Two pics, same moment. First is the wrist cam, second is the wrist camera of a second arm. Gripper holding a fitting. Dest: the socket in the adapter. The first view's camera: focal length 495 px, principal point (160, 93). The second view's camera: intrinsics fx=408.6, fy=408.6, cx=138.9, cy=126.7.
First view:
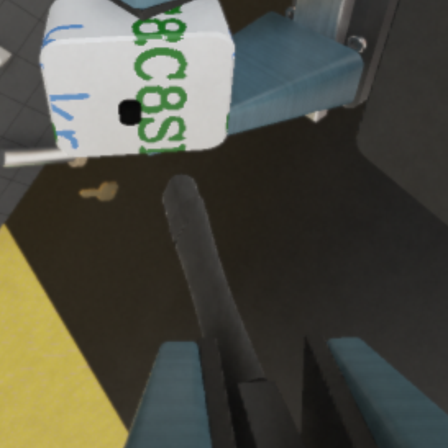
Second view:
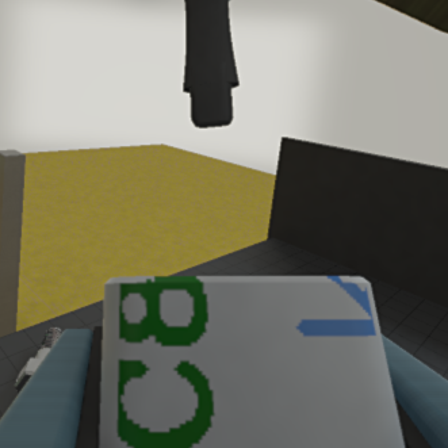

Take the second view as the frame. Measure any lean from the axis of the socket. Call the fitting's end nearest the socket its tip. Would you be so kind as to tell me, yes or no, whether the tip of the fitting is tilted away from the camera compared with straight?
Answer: Yes
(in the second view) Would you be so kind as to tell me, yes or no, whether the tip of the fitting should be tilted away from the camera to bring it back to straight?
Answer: No
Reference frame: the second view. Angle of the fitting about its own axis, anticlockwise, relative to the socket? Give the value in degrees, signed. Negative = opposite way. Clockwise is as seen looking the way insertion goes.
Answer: -21
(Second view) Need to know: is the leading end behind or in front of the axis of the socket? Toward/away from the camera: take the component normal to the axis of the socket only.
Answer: In front
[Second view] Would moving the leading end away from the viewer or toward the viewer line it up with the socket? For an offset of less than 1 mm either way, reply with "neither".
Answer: Away
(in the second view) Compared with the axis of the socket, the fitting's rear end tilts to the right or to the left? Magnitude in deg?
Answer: Right, 1 deg
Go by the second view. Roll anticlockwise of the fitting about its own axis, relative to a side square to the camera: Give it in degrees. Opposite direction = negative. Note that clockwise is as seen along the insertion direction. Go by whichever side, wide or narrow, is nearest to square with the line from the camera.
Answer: -10
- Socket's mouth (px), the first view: (130, 112)
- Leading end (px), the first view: (177, 187)
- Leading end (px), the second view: (212, 124)
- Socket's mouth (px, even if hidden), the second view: (194, 284)
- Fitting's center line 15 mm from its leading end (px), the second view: (207, 29)
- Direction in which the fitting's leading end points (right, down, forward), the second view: [0.00, 0.96, -0.28]
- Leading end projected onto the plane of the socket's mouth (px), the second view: (224, 282)
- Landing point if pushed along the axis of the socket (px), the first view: (165, 98)
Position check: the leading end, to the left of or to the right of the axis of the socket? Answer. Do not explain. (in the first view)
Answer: Right
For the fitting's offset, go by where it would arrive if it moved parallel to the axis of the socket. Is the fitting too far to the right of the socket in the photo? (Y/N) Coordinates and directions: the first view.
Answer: Y
